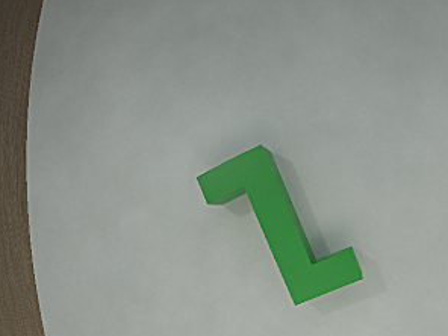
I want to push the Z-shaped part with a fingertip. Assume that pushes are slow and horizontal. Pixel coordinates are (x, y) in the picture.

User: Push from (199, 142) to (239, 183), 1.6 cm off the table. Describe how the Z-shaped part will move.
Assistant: It slides along with almost no turn.
